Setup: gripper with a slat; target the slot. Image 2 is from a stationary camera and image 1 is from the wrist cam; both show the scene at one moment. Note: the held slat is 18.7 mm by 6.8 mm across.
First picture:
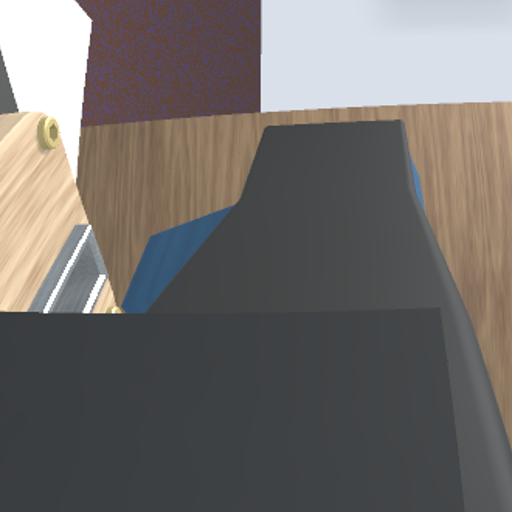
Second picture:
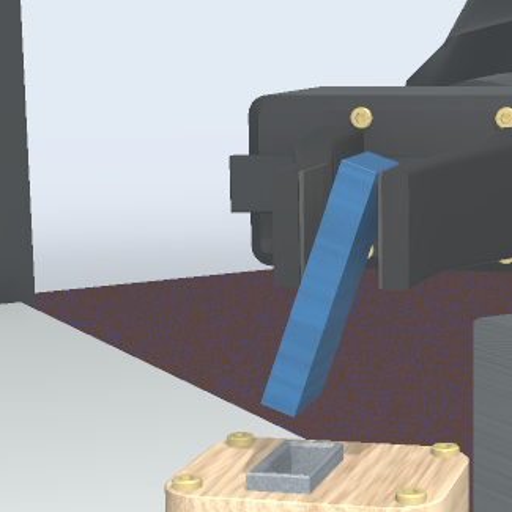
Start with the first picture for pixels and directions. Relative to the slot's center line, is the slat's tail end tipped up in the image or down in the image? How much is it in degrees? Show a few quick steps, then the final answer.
Tip at (146, 283)
30 mm back along its center line: (302, 230)
If it were straight, that would be at (319, 279)
The difference has a component of 47.1 px up in the image
At about 6.26 px/mm, that's 47.1 / 6.26 = 7.5 mm
Its tail end leans asin(7.5 / 30) = 14° that way, so its tip points down in the image
Answer: up, 14 degrees
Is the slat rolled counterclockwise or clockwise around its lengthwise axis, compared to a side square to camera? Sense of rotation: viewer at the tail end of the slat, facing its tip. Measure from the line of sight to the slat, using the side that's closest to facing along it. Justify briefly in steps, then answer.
Across its tip, its midline runs from (135, 269) to (156, 297)
Square to the camera, that would run from (139, 264) to (152, 302)
So it's rolled about 33° counterclockwise
Answer: counterclockwise
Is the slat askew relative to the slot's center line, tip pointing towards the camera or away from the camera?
away
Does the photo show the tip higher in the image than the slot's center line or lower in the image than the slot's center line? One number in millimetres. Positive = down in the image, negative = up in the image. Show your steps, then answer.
Tip at (146, 283), slot at (80, 293)
Gap along the axis ≈ 12.0 mm
Pushed straight in, it lands at (84, 284)
Its miss has a component of 8.6 px up in the image
Scale that way ≈ 5.65 px/mm
Offset = 8.6 / 5.65 = 1.5 mm
Answer: -1.5
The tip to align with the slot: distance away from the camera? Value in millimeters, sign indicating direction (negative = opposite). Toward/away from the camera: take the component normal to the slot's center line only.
-1.7
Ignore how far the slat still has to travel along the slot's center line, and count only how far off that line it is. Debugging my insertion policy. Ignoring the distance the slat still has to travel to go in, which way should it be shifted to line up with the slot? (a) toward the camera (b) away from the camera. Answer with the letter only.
a
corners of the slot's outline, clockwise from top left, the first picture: (91, 239), (103, 274), (69, 351), (52, 315)
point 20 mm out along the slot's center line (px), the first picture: (187, 291)
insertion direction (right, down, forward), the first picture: [-1.00, 0.04, 0.07]
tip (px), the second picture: (291, 399)
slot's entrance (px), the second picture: (296, 457)
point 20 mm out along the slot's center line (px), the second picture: (294, 356)
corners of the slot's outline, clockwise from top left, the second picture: (259, 470), (290, 442), (330, 444), (302, 472)
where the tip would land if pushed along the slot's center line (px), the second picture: (292, 460)
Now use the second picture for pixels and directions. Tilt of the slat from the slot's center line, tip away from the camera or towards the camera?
away
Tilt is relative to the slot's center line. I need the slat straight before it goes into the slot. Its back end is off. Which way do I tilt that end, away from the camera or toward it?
Away from the camera.
